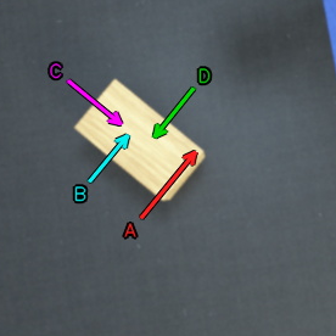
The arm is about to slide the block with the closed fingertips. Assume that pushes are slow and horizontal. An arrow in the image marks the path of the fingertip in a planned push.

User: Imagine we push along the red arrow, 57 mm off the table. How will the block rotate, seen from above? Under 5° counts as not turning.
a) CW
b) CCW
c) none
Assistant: b
